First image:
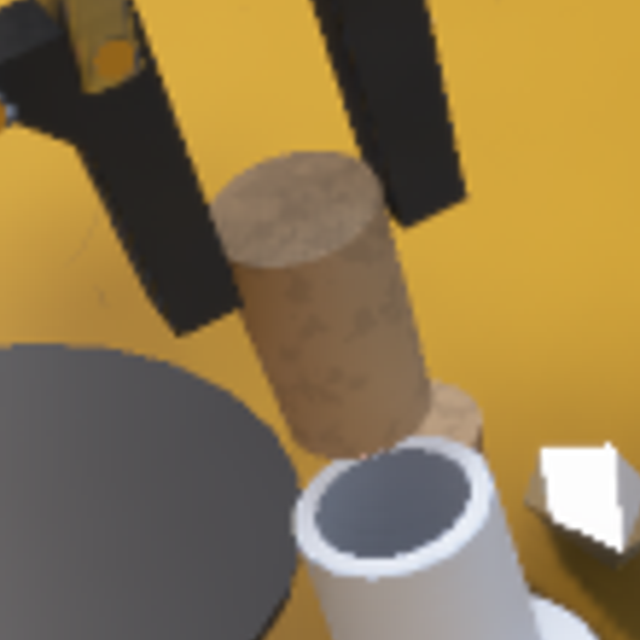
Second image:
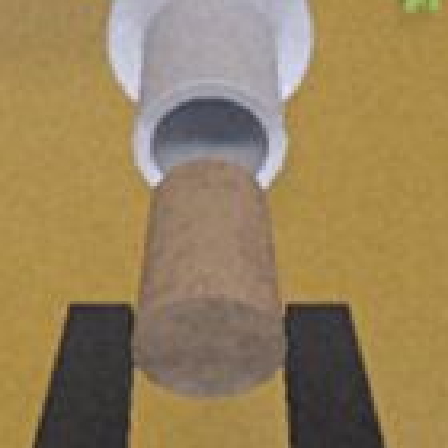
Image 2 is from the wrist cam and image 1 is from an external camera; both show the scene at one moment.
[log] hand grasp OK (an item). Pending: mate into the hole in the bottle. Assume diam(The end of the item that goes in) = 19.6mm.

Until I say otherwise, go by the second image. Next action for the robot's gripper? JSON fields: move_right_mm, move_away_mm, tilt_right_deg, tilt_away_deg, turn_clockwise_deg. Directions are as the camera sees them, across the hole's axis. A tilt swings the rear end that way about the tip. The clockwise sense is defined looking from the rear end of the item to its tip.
{"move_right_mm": 0.1, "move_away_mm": 0.1, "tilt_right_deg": 0, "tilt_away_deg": -1, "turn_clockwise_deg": 0}
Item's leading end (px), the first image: (360, 408)
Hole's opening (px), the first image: (392, 503)
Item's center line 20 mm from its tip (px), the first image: (316, 277)
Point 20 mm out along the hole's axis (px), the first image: (350, 378)
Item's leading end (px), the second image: (209, 205)
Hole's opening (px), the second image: (209, 148)
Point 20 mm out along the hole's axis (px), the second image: (209, 226)
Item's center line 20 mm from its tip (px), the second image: (209, 296)
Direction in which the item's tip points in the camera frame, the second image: [0.00, -0.73, 0.69]
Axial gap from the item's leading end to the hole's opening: 15 mm
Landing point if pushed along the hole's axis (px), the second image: (209, 147)
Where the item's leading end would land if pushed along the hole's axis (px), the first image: (392, 502)
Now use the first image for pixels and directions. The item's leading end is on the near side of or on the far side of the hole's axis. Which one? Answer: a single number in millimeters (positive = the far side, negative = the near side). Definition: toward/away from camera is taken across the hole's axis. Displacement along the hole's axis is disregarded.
0
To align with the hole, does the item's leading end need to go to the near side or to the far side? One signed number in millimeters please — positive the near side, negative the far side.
0
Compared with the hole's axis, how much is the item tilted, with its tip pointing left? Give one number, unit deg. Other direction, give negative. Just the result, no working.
0.1
